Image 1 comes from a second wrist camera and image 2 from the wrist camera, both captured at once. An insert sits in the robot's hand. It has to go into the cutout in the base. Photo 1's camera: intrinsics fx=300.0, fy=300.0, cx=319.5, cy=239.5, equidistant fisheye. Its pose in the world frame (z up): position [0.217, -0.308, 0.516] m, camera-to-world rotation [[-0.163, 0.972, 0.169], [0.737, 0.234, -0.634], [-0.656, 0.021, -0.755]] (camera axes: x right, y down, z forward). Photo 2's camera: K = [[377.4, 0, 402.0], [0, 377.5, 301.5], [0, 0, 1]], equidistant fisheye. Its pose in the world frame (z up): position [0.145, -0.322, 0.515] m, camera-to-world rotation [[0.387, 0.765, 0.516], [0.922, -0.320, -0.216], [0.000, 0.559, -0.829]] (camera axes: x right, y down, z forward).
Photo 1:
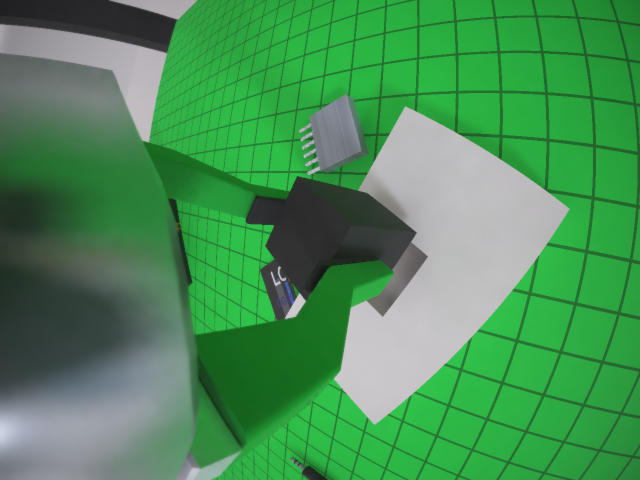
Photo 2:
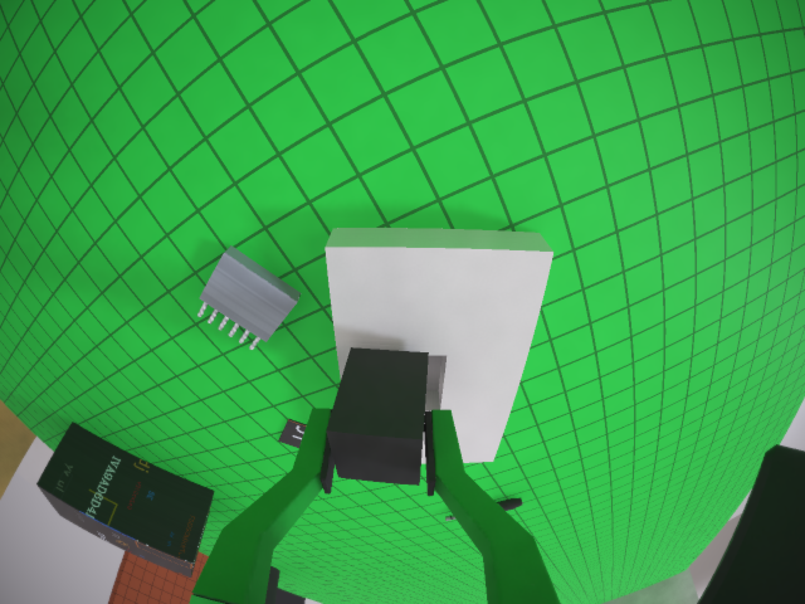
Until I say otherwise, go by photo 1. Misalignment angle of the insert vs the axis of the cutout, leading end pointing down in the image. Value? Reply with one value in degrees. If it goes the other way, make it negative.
4
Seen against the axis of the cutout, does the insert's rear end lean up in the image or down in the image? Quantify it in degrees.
up, 4°
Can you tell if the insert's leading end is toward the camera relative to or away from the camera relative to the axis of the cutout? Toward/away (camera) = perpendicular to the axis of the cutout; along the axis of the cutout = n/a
toward
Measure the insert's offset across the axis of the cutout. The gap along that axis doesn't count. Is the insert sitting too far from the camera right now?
No
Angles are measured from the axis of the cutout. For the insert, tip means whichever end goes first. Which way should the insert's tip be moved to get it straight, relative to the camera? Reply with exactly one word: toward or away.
away
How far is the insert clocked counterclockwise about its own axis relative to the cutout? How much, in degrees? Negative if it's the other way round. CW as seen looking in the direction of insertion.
1
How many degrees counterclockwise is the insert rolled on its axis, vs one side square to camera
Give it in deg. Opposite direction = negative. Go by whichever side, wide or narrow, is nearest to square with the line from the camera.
-34
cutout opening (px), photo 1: [376, 262]
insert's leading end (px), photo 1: [372, 241]
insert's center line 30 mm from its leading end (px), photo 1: [315, 237]
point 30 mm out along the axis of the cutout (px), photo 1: [327, 270]
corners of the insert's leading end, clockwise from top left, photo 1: [367, 193], [417, 232], [377, 290], [336, 247]
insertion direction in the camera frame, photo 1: [0.66, -0.02, 0.75]
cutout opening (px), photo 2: [403, 384]
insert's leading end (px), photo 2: [390, 377]
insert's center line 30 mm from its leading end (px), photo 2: [378, 446]
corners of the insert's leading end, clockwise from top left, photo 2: [350, 347], [428, 352], [425, 404], [356, 398]
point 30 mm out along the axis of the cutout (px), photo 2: [403, 450]
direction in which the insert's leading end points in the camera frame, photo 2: [0.09, -0.56, 0.82]
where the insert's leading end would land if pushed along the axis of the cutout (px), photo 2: [390, 371]
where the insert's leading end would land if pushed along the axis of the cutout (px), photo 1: [376, 240]
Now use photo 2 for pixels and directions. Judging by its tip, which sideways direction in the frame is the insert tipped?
Right
